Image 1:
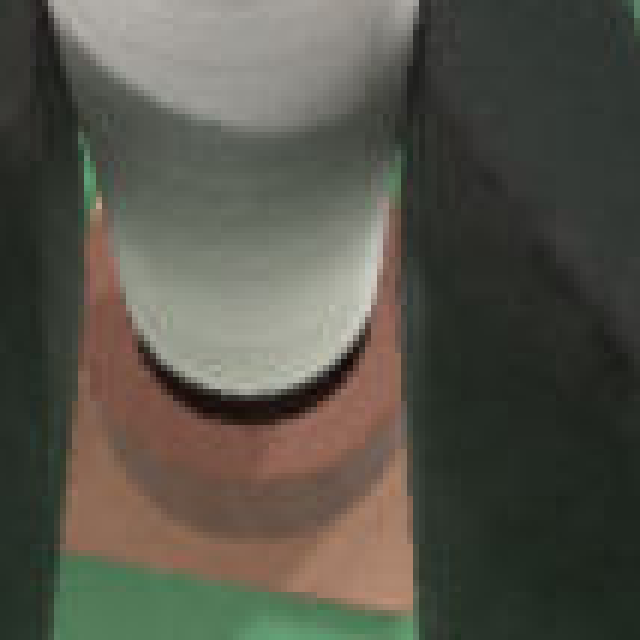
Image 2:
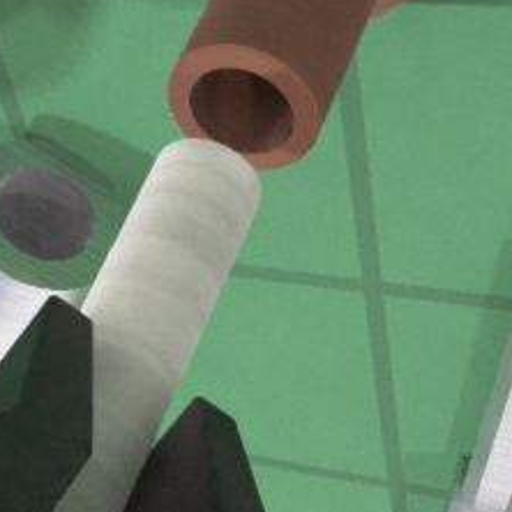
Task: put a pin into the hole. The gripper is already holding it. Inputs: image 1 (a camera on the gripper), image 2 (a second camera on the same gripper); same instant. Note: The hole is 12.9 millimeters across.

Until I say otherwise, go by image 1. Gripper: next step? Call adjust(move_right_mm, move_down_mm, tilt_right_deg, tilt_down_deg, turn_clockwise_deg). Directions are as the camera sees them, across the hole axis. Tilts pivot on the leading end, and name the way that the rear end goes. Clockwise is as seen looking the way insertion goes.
adjust(0.0, -0.1, 0, 0, 0)
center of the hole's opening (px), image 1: (251, 304)
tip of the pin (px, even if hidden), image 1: (249, 271)
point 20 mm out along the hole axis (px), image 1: (248, 233)
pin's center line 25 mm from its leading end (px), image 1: (244, 167)
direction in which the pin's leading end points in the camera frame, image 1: [0.00, 0.22, 0.98]
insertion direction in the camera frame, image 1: [0.00, 0.22, 0.98]
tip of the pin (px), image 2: (212, 173)
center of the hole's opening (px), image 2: (241, 112)
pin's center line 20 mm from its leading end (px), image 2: (150, 303)
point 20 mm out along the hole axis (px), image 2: (183, 233)
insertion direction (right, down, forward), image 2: [0.37, -0.80, 0.47]
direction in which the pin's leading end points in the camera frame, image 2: [0.37, -0.80, 0.47]
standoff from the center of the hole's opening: 1.04 cm
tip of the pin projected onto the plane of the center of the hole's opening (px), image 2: (241, 111)
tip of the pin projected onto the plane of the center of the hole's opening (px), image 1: (251, 306)
